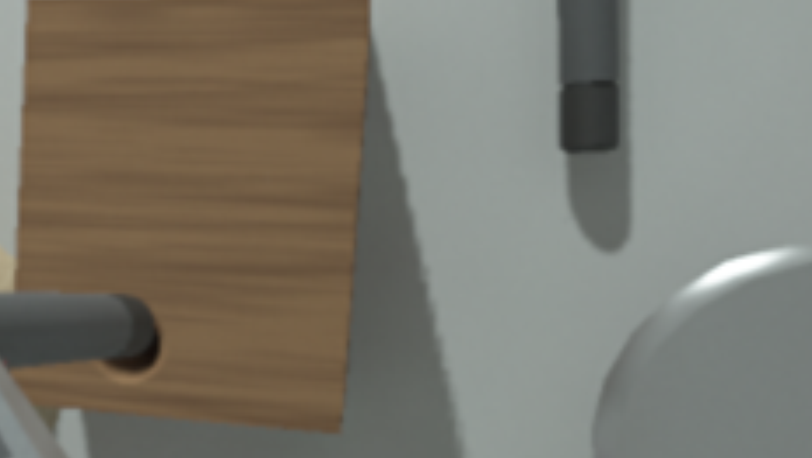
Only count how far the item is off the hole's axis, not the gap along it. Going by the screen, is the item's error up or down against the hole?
The error is up on the screen.
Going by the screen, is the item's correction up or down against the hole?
The correction is down on the screen.
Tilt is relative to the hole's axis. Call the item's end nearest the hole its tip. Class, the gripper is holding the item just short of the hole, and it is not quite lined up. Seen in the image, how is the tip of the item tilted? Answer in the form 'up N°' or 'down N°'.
down 5°
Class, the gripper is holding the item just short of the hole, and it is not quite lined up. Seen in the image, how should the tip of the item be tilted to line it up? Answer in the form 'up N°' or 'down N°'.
up 5°
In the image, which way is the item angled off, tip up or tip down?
Tip down
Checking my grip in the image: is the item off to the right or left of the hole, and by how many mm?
Right, 3.1 mm
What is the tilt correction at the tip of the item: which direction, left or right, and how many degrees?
Left, 9°
